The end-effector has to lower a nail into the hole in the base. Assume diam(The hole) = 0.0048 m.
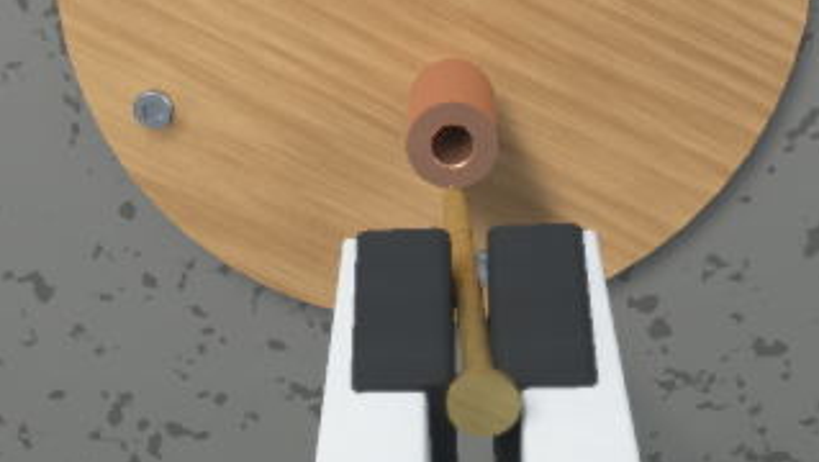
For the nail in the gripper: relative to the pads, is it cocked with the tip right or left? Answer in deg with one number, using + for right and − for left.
-3.1

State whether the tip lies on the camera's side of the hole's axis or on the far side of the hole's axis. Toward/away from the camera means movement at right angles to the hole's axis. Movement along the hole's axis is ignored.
Far side

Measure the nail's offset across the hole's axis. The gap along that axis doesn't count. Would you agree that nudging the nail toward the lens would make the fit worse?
No

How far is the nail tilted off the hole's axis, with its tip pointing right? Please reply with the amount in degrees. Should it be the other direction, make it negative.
-3.1

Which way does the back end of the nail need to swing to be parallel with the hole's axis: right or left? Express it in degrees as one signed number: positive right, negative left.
-3.1

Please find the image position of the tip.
x=452, y=186

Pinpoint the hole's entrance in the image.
x=452, y=145

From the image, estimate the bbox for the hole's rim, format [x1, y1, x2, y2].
[430, 125, 473, 166]

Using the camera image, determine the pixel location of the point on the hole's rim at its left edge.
x=430, y=146

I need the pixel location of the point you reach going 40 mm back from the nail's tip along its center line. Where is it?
x=479, y=374

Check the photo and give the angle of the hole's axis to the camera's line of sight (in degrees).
20.0°

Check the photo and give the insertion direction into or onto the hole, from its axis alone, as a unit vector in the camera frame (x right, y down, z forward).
[0.08, -0.43, 0.90]

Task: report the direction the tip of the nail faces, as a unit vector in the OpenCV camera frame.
[0.02, -0.45, 0.89]

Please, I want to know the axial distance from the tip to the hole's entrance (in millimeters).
8.8 mm

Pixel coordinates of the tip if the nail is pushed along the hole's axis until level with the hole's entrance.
x=451, y=157
